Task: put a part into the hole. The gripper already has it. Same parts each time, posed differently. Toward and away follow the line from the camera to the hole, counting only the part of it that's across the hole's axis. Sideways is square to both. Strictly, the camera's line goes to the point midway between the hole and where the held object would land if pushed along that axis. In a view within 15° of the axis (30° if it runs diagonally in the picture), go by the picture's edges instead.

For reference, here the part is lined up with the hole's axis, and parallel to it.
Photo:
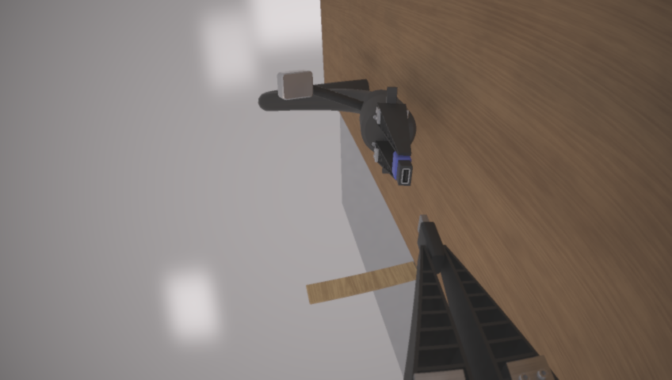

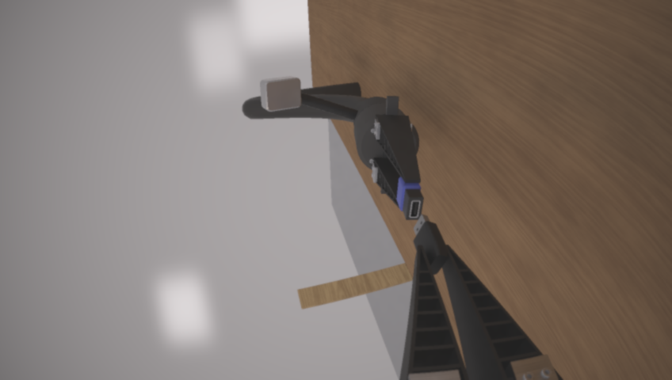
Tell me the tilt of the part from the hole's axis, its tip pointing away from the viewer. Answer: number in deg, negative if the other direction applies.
0
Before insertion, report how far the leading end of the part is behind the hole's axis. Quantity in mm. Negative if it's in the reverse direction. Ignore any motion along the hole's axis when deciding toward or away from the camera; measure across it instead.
-1.8
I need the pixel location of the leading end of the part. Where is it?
(420, 222)

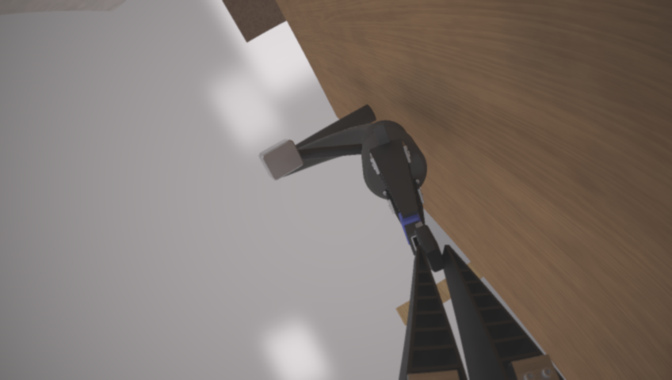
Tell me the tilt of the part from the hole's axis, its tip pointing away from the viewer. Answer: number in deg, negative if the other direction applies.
9
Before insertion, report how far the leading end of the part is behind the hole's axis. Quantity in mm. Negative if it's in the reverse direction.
-10.2
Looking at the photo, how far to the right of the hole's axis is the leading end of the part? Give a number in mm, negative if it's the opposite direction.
4.8
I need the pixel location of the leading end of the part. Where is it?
(421, 230)

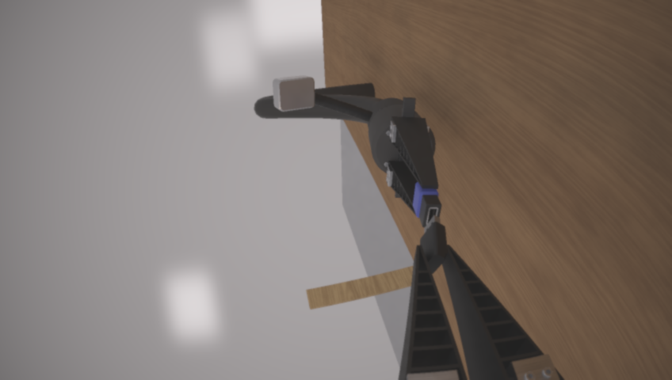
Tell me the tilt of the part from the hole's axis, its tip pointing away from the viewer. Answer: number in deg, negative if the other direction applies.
6
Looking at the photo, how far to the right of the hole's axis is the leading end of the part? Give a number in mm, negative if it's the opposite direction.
-1.6
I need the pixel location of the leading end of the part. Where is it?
(432, 223)

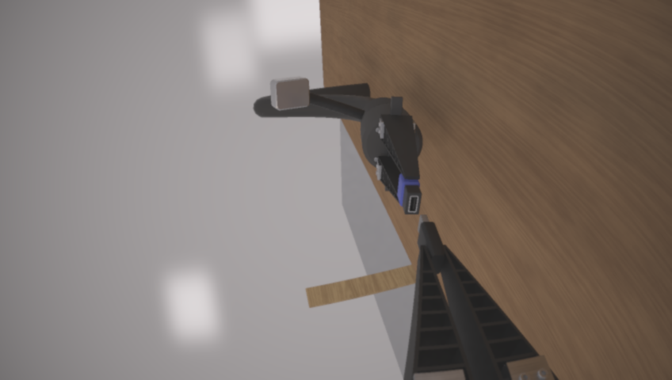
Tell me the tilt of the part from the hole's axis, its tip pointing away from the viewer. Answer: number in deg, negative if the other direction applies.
0
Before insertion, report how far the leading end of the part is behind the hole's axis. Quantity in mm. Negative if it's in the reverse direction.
-3.5
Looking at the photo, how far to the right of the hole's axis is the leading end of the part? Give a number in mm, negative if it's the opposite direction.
1.7
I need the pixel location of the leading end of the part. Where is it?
(422, 222)

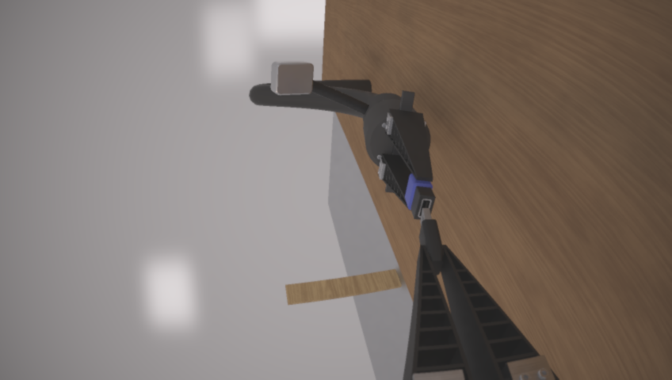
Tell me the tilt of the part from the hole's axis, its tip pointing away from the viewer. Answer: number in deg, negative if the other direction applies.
-10
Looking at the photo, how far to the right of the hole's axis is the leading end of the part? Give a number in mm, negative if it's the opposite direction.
-1.5
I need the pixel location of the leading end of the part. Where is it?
(424, 214)

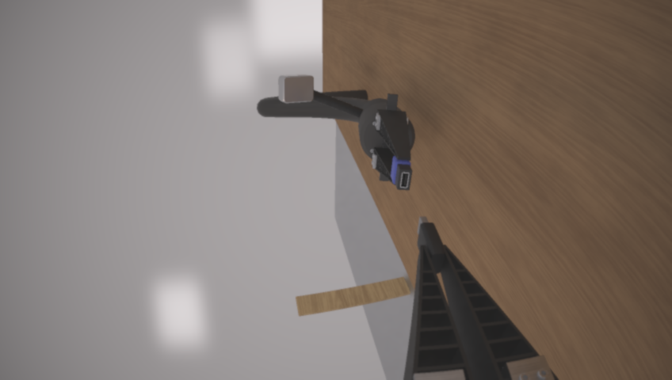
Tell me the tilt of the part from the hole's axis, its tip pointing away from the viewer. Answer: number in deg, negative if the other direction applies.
1
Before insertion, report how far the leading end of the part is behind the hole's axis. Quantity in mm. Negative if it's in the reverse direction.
2.4
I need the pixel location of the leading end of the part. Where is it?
(421, 224)

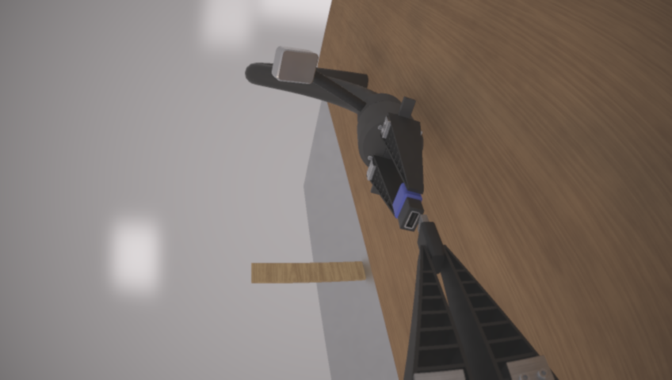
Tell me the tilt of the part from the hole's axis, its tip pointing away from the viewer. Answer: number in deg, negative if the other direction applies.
2
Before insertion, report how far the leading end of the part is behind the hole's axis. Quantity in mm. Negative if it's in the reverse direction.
-1.2
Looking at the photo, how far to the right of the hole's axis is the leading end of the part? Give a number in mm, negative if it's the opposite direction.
5.9
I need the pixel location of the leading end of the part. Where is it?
(422, 222)
